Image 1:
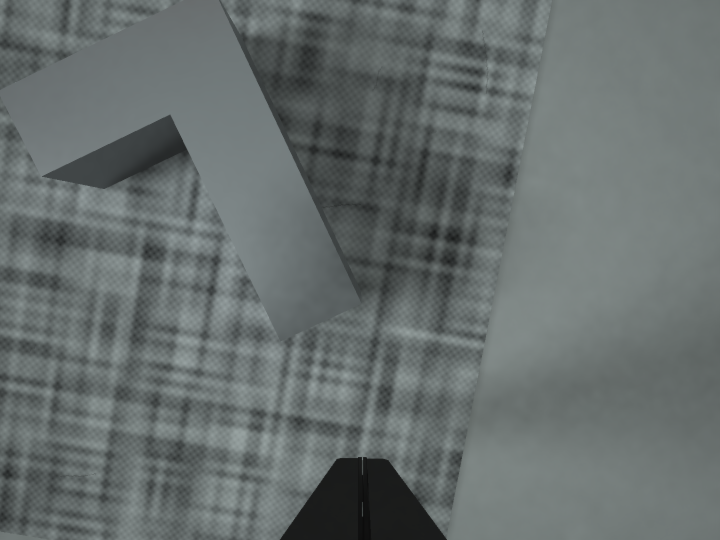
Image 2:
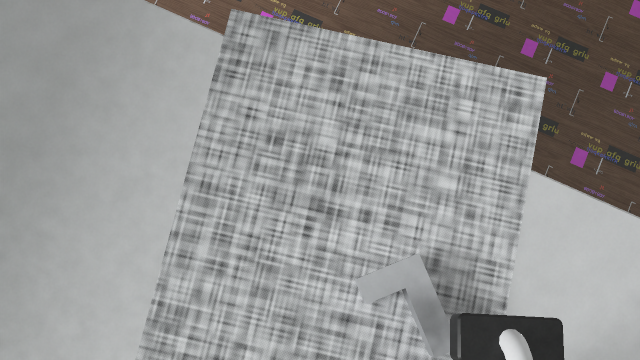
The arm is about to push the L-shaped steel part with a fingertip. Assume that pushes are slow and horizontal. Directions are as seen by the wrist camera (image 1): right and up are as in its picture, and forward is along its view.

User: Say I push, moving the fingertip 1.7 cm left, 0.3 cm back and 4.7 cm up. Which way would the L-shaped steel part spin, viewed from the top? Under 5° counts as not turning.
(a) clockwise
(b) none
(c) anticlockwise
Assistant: b

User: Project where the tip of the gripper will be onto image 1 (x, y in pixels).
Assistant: (296, 285)

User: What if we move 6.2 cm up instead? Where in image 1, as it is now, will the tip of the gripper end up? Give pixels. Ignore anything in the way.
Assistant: (362, 225)
